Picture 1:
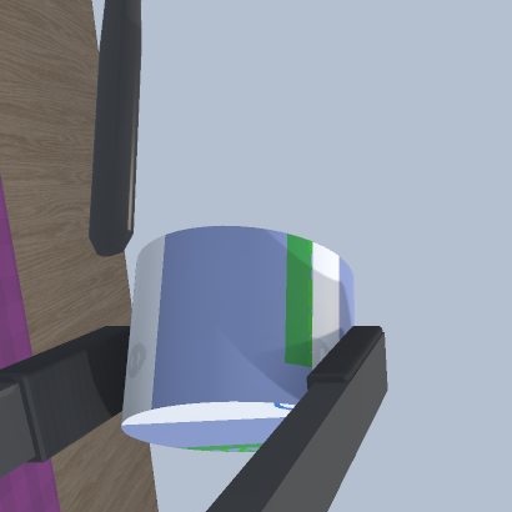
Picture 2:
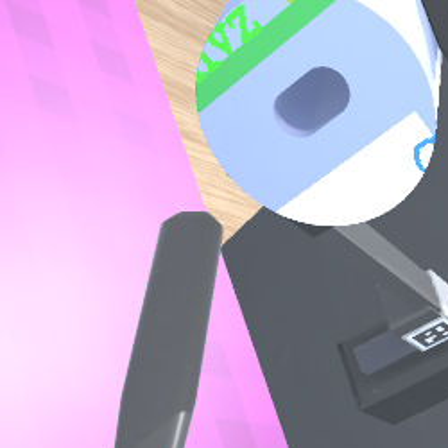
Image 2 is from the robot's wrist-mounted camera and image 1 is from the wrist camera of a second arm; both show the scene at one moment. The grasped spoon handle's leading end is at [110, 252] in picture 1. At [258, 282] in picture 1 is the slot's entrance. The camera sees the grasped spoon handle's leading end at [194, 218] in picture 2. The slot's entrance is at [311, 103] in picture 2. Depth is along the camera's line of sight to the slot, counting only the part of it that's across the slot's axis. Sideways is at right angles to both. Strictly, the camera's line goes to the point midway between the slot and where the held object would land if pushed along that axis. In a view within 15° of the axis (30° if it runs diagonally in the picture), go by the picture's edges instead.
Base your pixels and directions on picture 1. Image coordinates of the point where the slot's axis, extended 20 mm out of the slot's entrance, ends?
[260, 207]

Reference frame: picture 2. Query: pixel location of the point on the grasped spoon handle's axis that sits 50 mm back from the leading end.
[160, 391]

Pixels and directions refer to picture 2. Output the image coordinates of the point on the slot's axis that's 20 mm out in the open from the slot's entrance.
[297, 150]

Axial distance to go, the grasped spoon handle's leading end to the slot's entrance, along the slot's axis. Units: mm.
7.5 mm

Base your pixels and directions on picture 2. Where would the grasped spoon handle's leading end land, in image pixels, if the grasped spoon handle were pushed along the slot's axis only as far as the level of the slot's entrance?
[201, 199]

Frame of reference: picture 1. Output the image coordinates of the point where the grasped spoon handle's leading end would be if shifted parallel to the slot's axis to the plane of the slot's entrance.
[106, 282]

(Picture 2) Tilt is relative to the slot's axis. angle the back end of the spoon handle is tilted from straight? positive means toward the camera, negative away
-3°

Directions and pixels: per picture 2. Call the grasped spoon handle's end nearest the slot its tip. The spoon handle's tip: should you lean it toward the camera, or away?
away

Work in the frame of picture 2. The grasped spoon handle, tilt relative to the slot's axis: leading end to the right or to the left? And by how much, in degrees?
left, 6°

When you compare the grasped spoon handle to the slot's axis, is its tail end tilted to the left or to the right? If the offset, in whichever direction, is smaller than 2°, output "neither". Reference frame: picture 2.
right

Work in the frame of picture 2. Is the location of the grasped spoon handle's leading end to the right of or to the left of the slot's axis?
left

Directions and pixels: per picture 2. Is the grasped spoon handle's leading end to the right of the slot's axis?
no

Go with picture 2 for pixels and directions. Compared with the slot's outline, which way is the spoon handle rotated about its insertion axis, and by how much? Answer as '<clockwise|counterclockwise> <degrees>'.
clockwise 35

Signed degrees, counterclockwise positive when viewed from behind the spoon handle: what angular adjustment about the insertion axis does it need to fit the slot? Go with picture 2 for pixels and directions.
+35

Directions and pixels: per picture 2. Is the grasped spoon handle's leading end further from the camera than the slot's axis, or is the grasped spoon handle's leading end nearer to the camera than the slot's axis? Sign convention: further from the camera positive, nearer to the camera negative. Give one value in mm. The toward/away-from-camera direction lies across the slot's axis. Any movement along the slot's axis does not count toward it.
29.7

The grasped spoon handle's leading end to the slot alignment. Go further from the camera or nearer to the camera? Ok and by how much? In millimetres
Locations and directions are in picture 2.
nearer, 29.7 mm

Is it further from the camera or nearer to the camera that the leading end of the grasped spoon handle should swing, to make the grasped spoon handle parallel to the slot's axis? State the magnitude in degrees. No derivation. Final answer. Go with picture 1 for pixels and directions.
nearer, 6°

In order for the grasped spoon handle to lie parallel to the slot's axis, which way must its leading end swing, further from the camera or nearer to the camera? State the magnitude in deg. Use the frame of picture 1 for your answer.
nearer, 6°
